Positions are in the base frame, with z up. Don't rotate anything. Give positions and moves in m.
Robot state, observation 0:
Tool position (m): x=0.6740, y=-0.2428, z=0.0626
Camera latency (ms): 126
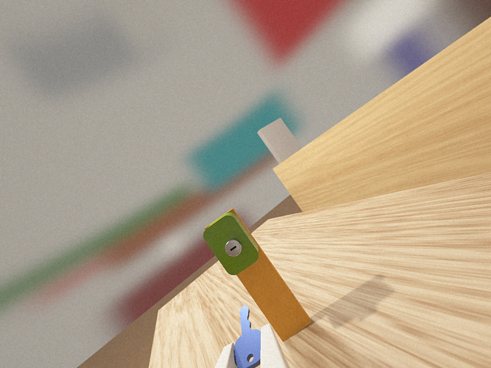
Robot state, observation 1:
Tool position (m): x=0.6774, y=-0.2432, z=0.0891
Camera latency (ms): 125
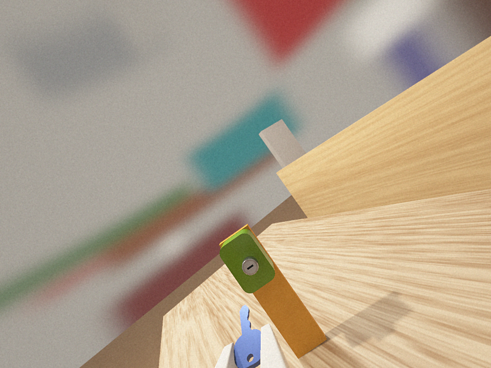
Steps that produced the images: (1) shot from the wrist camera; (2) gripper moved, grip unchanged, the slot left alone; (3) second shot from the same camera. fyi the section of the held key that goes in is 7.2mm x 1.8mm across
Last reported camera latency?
125 ms
